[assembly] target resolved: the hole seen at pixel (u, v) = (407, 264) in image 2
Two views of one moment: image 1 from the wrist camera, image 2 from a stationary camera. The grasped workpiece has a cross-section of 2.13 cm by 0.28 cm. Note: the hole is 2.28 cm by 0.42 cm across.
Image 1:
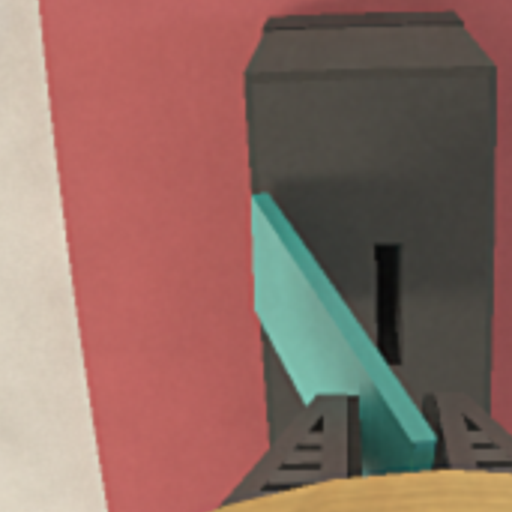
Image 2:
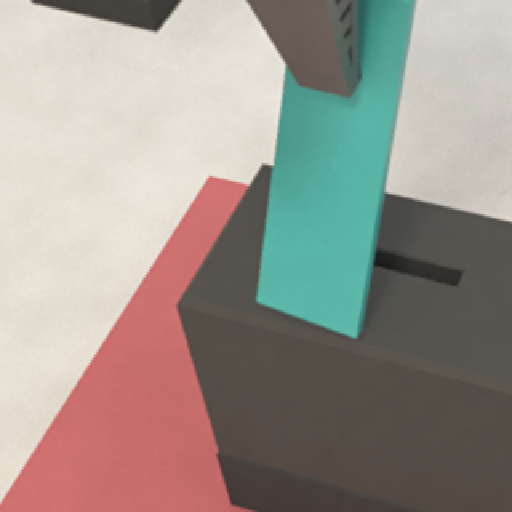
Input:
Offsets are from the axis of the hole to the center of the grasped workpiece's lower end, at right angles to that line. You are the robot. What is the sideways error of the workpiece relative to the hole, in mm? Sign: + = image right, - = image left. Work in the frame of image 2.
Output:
-21.0 mm

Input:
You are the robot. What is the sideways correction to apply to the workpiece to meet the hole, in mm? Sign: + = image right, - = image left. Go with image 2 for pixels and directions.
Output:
+21.0 mm

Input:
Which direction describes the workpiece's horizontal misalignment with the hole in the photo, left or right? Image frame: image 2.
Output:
Left

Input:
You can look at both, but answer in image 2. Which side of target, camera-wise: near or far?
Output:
Near.

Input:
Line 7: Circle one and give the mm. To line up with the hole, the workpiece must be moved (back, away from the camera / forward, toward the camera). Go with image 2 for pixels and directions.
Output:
Back, away from the camera, 12.5 mm

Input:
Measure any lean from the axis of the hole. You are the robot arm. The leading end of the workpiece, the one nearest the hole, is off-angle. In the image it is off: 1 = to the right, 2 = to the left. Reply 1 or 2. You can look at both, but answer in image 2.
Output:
2

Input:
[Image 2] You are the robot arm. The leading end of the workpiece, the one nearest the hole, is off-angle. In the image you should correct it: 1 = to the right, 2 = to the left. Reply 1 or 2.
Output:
1

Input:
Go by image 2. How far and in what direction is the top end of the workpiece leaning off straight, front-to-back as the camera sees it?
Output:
12° away from the camera
